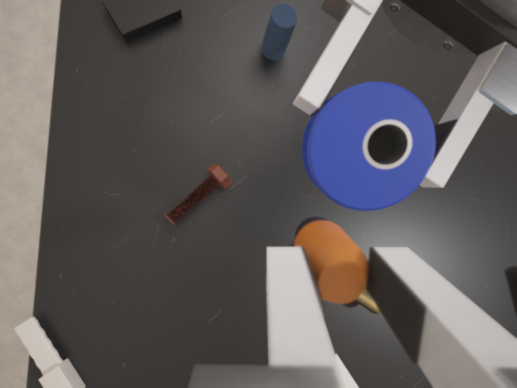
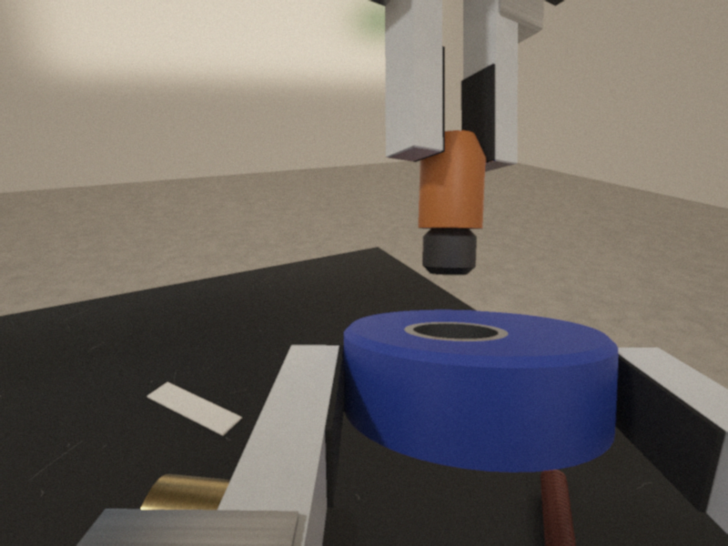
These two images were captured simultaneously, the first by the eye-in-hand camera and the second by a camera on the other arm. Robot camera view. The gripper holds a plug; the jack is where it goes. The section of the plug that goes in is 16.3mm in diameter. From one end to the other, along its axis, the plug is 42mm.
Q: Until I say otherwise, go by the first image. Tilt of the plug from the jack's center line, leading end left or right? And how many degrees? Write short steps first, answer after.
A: Leading end at x=314, y=234
30 mm back along its center line: x=331, y=264
If it were straight, that would be at x=331, y=267
The difference has a component of 0.3 px right
At about 3.26 px/mm, that's 0.3 / 3.26 = 0.1 mm
Its tail end leans asin(0.1 / 30) = 0° that way
Answer: 0°
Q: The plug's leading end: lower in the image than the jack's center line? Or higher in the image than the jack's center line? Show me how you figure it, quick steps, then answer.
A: Leading end at x=314, y=234, jack at x=387, y=144
Gap along the axis ≈ 9.0 mm
Pushed straight in, it lands at x=310, y=227
Its miss has a component of 82.9 px down in the image
Scale that way ≈ 2.32 px/mm
Offset = 82.9 / 2.32 = 35.7 mm
Answer: Lower
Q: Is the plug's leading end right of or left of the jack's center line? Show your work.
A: Leading end at x=314, y=234, jack at x=387, y=144
Gap along the axis ≈ 9.0 mm
Pushed straight in, it lands at x=310, y=227
Its miss has a component of 71.4 px left
Scale that way ≈ 2.36 px/mm
Offset = 71.4 / 2.36 = 30.3 mm
Answer: Left
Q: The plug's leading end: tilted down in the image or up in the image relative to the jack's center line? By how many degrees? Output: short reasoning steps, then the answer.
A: Leading end at x=314, y=234
30 mm back along its center line: x=331, y=264
If it were straight, that would be at x=331, y=267
The difference has a component of 2.6 px up in the image
At about 3.02 px/mm, that's 2.6 / 3.02 = 0.9 mm
Its tail end leans asin(0.9 / 30) = 2° that way, so its leading end points down in the image
Answer: 2° down
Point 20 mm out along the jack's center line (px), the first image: x=411, y=147
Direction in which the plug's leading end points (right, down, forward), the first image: [0.01, -0.19, 0.98]
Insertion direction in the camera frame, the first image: [0.01, -0.21, 0.98]
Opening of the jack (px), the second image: x=454, y=330
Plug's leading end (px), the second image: x=448, y=273
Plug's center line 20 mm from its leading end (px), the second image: x=450, y=208
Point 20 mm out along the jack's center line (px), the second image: x=456, y=229
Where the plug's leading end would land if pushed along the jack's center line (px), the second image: x=447, y=302
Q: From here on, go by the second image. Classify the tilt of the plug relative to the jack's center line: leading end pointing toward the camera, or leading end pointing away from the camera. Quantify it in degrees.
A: 1° away
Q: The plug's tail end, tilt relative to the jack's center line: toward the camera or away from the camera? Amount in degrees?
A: 1° toward
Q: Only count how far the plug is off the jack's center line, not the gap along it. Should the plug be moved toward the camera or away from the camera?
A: toward the camera
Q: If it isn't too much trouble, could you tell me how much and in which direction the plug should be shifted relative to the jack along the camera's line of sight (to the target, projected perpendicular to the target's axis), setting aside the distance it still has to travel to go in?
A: 46.7 mm toward the camera
